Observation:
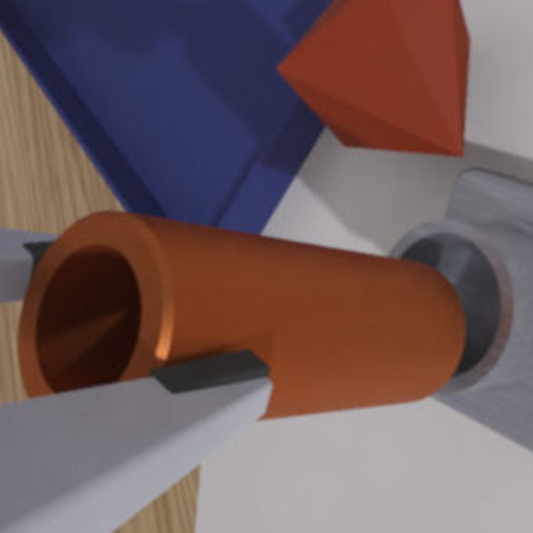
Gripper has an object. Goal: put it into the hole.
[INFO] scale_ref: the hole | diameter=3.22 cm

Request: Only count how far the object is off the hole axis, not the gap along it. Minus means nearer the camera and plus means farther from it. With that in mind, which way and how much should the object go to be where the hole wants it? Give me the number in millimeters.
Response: -3.2 mm
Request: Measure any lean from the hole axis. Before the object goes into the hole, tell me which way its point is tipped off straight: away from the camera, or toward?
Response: Away
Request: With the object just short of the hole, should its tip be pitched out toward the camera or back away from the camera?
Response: Out toward the camera
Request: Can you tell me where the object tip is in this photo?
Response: (404, 330)
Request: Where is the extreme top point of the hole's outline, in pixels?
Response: (438, 233)
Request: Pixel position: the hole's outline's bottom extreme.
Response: (441, 378)
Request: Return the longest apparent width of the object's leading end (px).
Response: 142
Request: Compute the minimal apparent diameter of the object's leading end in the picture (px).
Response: 117
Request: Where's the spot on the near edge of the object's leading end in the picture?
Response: (465, 329)
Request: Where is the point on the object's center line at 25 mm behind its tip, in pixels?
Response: (332, 328)
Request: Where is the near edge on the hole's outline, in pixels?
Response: (501, 301)
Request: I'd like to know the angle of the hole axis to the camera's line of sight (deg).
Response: 36
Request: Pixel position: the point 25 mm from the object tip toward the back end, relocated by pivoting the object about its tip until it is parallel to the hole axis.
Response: (321, 335)
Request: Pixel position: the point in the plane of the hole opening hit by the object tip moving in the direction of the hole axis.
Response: (428, 329)
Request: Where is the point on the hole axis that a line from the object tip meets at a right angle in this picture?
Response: (415, 305)
